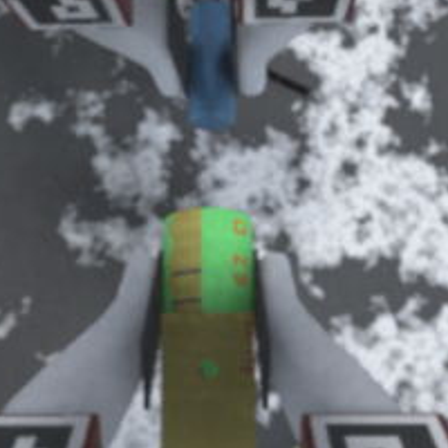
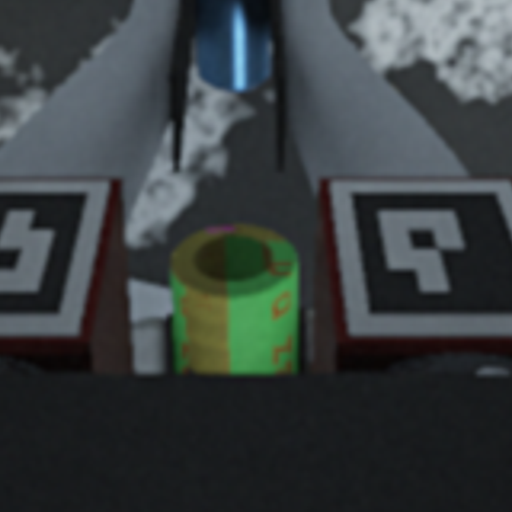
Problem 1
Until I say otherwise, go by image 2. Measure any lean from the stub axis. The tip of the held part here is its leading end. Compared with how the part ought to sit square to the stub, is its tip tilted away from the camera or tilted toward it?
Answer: Away from the camera
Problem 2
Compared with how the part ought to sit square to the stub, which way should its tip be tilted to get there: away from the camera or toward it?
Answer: Toward it
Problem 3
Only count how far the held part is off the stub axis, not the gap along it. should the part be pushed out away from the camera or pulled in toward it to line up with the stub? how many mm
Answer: pushed out away from the camera, 8 mm
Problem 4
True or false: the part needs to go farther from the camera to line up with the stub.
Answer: True
